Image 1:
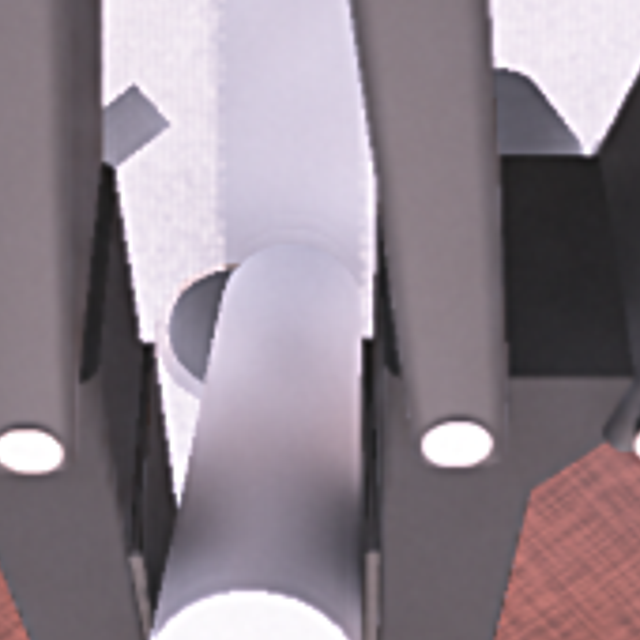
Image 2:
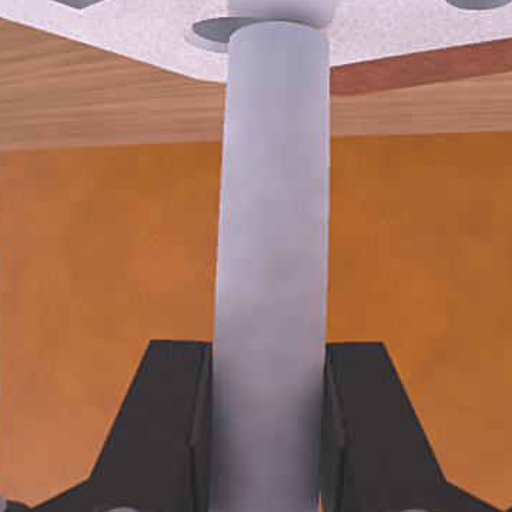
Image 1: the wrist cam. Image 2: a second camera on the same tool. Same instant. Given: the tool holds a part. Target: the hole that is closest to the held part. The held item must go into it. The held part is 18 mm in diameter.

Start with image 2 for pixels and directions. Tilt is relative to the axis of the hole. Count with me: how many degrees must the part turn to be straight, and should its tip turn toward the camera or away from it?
6 degrees, toward the camera.

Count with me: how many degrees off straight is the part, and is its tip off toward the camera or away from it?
6 degrees, away from the camera.

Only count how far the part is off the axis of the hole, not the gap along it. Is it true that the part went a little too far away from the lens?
No

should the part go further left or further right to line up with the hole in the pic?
further left

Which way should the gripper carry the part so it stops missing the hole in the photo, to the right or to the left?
It should carry it to the left.

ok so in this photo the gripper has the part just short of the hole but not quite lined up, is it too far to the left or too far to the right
too far to the right
